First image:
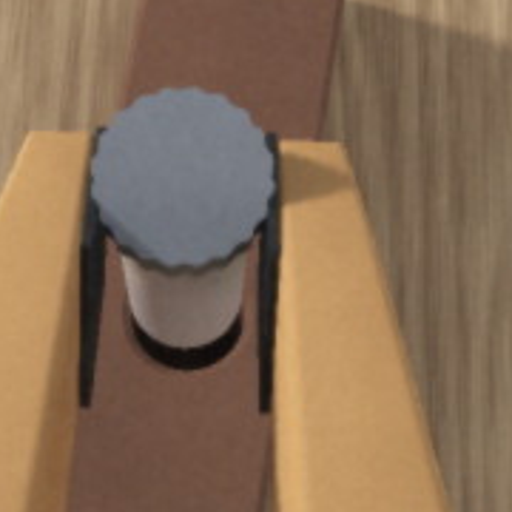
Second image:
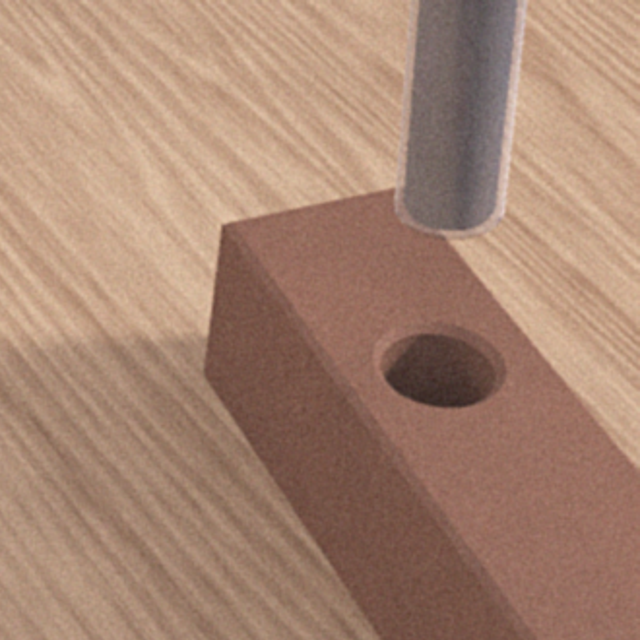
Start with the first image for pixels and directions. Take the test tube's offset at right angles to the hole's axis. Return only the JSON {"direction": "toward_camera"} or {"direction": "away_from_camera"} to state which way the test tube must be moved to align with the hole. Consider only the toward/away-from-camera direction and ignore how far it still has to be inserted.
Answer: {"direction": "away_from_camera"}
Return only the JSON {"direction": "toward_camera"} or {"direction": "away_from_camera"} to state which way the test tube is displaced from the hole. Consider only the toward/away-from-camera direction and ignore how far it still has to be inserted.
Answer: {"direction": "toward_camera"}
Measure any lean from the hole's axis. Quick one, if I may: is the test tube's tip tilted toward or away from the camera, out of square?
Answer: Away
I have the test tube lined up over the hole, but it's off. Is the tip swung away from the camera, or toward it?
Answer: Away from the camera.
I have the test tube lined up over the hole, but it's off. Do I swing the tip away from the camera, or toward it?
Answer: Toward the camera.
